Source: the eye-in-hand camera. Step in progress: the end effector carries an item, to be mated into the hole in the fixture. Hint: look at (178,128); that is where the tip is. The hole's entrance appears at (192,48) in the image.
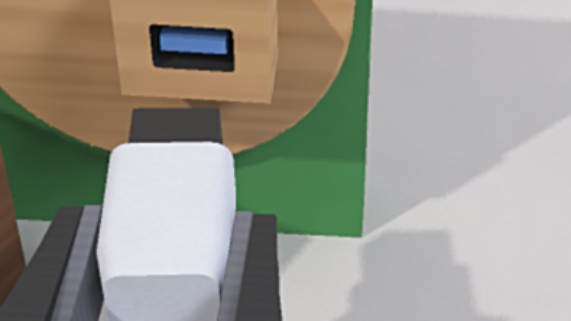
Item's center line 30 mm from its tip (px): (165,274)
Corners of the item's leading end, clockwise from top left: (131,107), (219,106), (223,148), (137,149)
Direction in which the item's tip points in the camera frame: [-0.09, -0.72, 0.69]
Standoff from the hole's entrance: 16 mm
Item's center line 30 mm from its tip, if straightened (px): (144,274)
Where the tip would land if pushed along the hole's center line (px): (193,62)
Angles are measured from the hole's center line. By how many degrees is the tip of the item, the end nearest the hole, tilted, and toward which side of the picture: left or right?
4.8° to the left
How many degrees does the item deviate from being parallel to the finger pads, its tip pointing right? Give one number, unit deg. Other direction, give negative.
-5.0
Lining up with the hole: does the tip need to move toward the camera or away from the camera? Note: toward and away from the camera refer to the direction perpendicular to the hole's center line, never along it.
Toward
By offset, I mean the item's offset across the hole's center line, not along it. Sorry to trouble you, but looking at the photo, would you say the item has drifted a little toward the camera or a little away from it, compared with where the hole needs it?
away
